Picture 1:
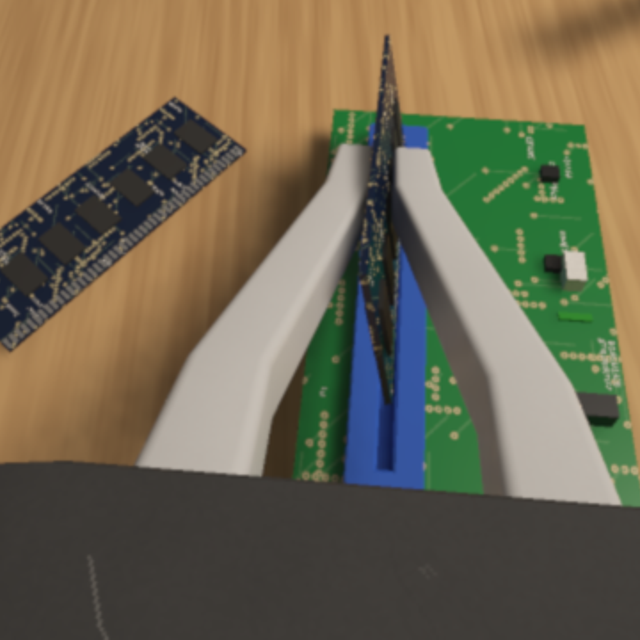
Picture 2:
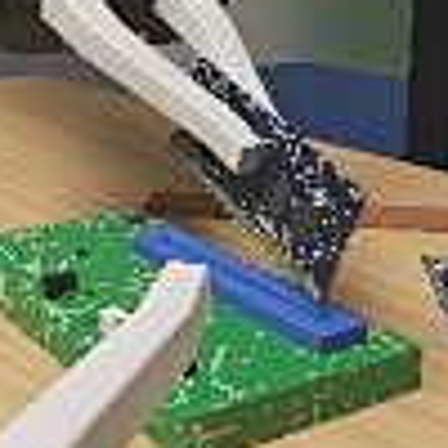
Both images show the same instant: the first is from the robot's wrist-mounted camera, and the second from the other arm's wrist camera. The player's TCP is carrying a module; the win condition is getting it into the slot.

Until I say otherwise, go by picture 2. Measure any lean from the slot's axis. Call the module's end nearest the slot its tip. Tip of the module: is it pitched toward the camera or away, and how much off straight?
Away, 8°
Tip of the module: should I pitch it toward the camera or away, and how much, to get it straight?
Toward, 8°
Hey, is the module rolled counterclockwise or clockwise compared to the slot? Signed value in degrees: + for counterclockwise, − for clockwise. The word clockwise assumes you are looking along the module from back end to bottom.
0
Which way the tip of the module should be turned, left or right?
It should be turned to the right.
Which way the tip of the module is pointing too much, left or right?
It points too much to the left.
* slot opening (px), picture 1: (392, 282)
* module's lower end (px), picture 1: (396, 247)
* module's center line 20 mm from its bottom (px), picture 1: (386, 186)
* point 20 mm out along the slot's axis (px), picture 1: (396, 244)
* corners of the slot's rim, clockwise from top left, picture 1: (391, 143), (404, 144), (392, 468), (376, 466)
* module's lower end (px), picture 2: (237, 218)
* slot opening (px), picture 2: (237, 273)
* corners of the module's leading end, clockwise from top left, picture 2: (170, 153), (173, 153), (317, 297), (313, 297)
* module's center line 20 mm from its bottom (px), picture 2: (257, 165)
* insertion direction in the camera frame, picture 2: [-0.04, 0.96, 0.29]
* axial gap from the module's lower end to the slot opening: 19 mm
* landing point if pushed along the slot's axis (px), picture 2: (236, 273)
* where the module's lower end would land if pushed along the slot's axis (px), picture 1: (392, 283)
